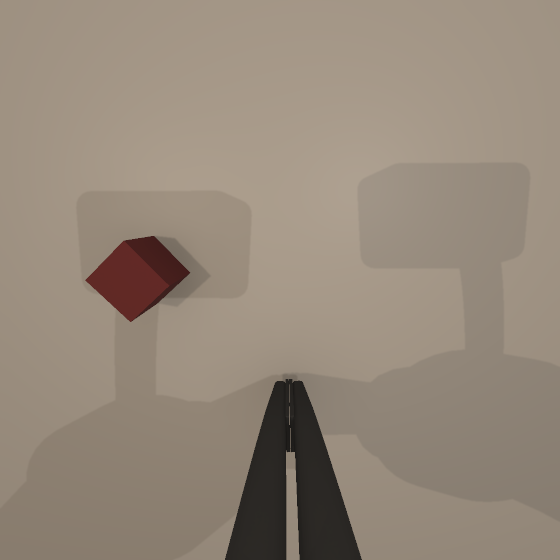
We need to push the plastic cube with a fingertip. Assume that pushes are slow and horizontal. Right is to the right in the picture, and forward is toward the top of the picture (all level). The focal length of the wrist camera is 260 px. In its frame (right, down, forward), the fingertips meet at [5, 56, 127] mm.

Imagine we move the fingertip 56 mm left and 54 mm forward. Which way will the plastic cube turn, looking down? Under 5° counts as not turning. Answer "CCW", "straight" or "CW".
straight

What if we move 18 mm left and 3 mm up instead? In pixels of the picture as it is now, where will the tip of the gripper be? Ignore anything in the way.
[251, 398]

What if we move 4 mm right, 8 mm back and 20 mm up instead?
[300, 444]
